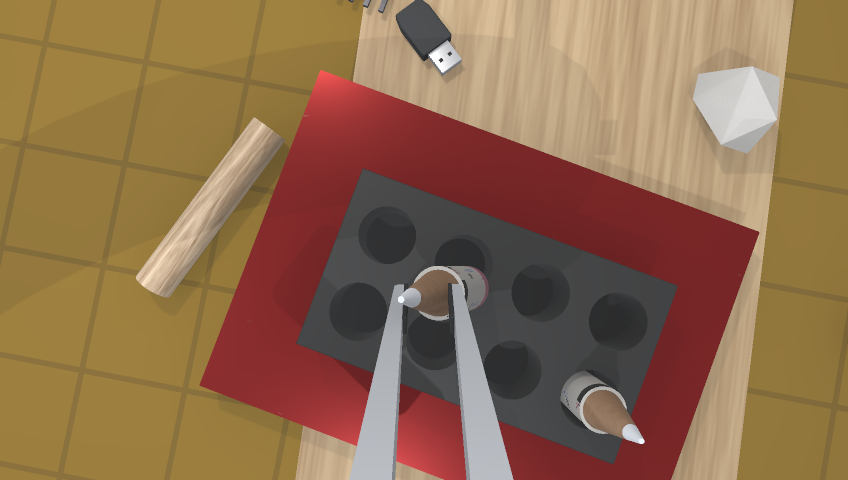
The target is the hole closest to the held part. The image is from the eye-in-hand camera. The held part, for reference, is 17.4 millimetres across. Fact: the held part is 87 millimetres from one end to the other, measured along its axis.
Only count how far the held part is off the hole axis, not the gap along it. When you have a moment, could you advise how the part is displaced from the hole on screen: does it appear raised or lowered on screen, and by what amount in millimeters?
Lowered, 9.6 mm
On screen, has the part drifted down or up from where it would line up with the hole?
Down
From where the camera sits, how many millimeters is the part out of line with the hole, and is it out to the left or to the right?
1.3 mm, to the right
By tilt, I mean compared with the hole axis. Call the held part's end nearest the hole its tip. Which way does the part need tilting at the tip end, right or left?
Left
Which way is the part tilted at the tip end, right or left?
Right
